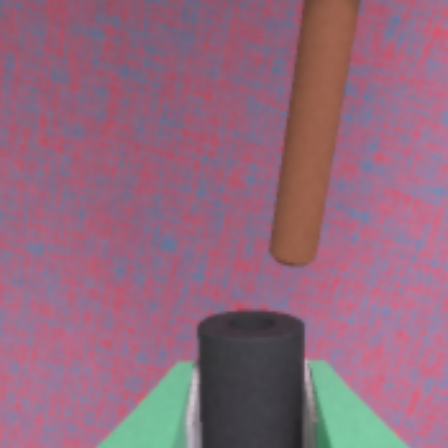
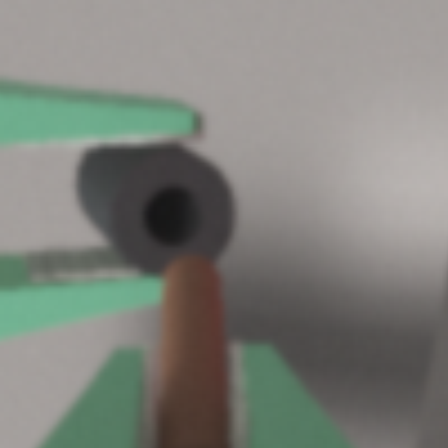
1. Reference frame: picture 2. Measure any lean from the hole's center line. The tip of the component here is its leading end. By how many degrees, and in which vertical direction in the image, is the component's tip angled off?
7° up
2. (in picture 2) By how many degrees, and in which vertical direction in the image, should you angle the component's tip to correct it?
7° down
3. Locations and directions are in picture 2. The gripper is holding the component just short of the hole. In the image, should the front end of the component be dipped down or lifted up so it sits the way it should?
down
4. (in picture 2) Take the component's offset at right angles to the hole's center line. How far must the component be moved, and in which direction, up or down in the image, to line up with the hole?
6 mm up
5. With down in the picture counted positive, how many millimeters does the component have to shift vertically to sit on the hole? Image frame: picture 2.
-6 mm
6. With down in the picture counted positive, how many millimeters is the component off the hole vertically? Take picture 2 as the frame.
6 mm
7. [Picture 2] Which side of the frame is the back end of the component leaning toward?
Left
